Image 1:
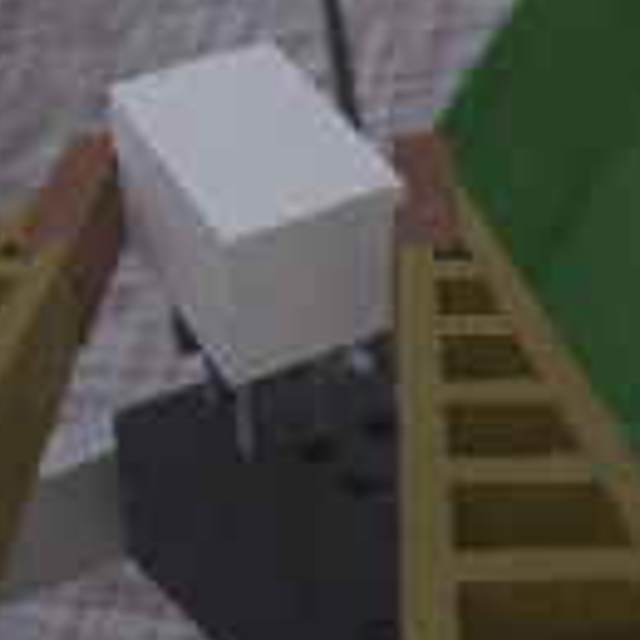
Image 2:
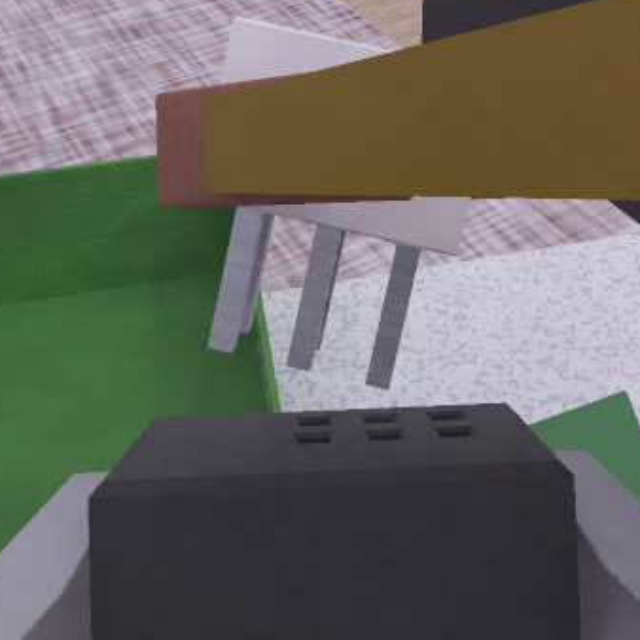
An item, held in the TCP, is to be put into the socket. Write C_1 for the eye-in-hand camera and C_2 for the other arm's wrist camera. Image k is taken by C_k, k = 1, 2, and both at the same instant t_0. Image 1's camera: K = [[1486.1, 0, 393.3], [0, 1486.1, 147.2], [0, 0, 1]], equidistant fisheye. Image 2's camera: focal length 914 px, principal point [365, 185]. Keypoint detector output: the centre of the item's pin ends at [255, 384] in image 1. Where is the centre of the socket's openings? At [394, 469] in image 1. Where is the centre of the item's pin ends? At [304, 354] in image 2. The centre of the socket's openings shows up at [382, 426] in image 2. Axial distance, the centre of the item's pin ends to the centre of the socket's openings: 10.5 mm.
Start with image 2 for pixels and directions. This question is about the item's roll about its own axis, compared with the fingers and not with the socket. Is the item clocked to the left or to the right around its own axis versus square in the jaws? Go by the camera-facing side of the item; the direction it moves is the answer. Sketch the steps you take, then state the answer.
Across its tip, its midline runs from [219, 334] to [390, 375]
Square in the fingers, that would run from [240, 326] to [376, 386]
So it's rolled about 31° to the right
Final answer: right
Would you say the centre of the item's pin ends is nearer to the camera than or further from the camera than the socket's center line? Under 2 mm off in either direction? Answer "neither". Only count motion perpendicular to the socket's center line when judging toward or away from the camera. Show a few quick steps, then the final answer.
Image 2: tip at [304, 354], socket at [382, 426]
Image 1: tip at [255, 384], socket at [394, 469]
Let g be the gap along the axis, d the offset away from image 2's camera, and s the offset to the right in image 2
s ≈ -8.3 mm
In image 2 it looks 7.4 mm out along the axis: 0.97 g + 0.23 d + 0.01 s = 7.4
In image 1 it looks -14.1 mm across the axis (right is positive): 0.81 d + 0.59 s = -14.1
Solving: g = 10.4 mm, d = -11.4 mm
Final answer: nearer
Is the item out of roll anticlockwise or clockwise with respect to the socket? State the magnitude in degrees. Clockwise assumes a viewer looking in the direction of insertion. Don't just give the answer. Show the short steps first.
Across its tip, its midline runs from [219, 334] to [390, 375]
Matched to the socket, that would run from [217, 337] to [390, 372]
So it's rolled about 6° clockwise
Final answer: clockwise, 6°
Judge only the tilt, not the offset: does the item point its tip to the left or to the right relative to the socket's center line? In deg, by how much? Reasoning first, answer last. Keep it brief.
Tip at [304, 354]
30 mm back along its center line: [366, 71]
If it were straight, that would be at [295, 68]
The difference has a component of 71.1 px to the right
At about 9.71 px/mm, that's 71.1 / 9.71 = 7.3 mm
Its rear end leans asin(7.3 / 30) = 14° that way, so its tip points to the left
Final answer: left, 14°
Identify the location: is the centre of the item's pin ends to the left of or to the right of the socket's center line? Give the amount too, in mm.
left, 8.3 mm
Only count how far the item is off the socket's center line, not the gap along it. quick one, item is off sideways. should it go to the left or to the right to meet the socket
to the right
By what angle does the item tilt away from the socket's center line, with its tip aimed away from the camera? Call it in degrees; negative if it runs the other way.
+7
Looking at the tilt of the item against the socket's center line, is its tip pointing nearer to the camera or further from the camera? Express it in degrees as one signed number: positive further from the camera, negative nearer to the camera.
+7
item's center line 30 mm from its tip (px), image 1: [250, 149]
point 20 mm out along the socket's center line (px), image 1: [394, 301]
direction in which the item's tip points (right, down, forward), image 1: [-0.04, 0.80, 0.60]
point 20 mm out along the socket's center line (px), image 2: [376, 254]
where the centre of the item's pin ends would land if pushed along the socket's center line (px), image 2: [307, 455]
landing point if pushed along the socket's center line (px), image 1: [260, 469]
